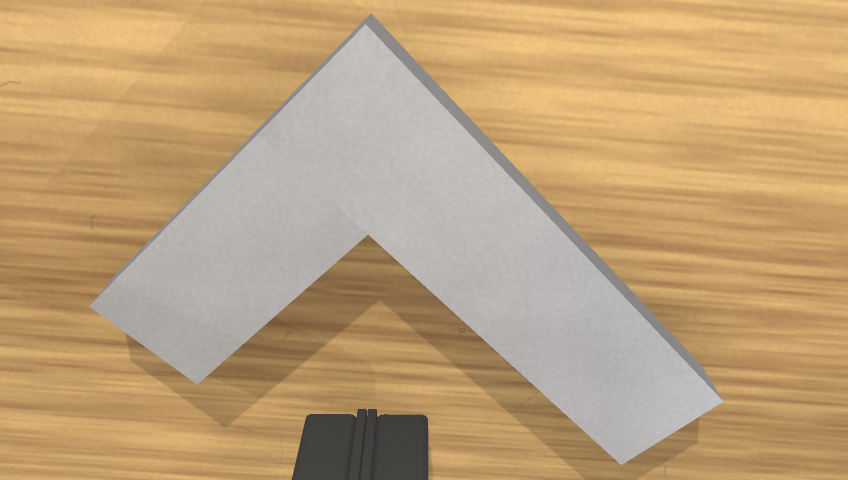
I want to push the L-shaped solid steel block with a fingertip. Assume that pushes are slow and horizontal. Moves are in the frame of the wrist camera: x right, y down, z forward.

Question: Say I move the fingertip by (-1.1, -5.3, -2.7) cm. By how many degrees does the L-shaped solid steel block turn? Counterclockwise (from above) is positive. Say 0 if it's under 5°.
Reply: -35

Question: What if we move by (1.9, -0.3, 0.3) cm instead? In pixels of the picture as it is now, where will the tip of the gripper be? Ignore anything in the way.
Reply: (466, 404)
